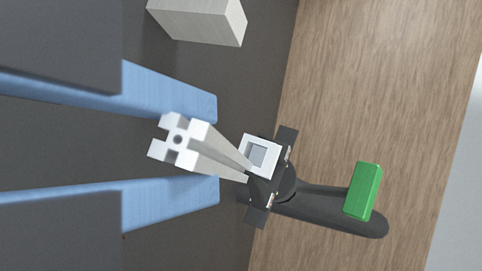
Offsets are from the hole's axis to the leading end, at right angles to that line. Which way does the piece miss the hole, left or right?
left
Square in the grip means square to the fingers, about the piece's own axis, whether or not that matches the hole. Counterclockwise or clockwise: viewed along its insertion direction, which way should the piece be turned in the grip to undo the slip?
It should be turned counterclockwise in the grip.
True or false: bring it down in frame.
False
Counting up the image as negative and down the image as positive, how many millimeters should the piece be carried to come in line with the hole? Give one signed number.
-11.7 mm
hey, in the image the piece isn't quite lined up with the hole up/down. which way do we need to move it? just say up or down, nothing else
up
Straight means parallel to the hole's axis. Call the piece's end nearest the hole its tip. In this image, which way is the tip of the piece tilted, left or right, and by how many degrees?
Left, 6 degrees
